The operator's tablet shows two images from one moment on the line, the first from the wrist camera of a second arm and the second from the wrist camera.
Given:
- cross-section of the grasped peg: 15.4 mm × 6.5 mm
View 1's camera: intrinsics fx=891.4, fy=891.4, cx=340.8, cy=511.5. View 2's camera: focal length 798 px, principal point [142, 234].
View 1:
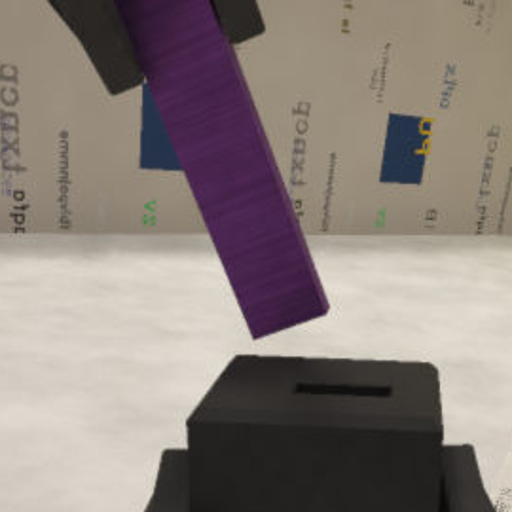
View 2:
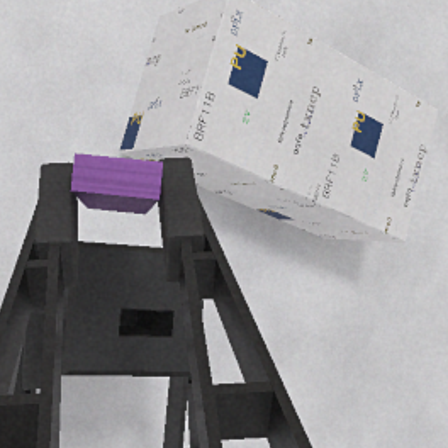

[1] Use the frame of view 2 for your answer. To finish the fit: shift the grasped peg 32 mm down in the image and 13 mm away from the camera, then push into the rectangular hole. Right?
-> Not yet. Tilt the grasped peg's rear end 22 degrees away from the camera, pivoting on its leading end. Then make that move, and push it straight in.
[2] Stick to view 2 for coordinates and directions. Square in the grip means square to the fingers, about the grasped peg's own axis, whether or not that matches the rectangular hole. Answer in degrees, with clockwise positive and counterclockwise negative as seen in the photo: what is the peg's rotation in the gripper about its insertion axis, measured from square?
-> +8°
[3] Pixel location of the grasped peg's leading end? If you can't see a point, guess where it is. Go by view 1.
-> [292, 323]
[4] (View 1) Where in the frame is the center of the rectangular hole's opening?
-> [342, 388]
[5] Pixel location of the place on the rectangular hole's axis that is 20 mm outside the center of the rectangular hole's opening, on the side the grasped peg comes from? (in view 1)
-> [345, 262]
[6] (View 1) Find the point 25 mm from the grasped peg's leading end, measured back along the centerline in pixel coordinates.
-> [242, 197]
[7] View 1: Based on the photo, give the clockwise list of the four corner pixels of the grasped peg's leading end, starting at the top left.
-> [259, 332], [330, 307], [326, 314], [253, 340]
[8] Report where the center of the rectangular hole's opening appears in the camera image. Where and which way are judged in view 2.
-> [147, 323]
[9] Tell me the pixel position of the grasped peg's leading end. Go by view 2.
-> [118, 199]
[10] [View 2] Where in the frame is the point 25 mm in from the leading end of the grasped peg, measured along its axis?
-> [117, 193]
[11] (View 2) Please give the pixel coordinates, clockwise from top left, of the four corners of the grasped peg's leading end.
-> [89, 183], [148, 189], [146, 214], [87, 208]
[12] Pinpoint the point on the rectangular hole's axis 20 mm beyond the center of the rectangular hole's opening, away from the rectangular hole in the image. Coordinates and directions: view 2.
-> [180, 332]
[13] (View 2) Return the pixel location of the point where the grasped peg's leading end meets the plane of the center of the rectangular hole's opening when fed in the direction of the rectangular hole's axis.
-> [113, 199]
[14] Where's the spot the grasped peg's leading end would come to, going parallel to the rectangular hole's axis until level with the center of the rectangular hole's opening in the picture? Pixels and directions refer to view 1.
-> [292, 339]
